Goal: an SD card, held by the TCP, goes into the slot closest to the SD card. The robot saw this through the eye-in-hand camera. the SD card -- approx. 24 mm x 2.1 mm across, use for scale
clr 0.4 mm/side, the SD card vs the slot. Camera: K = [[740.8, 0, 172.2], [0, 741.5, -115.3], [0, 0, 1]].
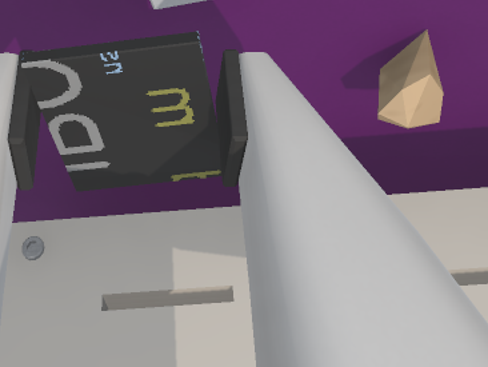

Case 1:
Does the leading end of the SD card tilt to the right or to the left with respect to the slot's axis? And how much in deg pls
2° right

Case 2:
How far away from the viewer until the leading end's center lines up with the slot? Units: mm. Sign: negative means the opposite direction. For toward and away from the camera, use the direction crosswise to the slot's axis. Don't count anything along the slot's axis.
-5

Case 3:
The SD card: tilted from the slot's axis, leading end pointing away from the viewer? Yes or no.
no

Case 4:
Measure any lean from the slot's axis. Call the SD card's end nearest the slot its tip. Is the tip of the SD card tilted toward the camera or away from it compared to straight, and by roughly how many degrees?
Toward the camera, 6°
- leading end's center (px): [151, 178]
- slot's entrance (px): [167, 298]
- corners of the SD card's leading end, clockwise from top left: [77, 180], [225, 164], [226, 176], [76, 192]
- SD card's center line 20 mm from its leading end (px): [126, 102]
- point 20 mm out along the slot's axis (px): [155, 256]
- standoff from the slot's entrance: 37 mm
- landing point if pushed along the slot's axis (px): [172, 265]
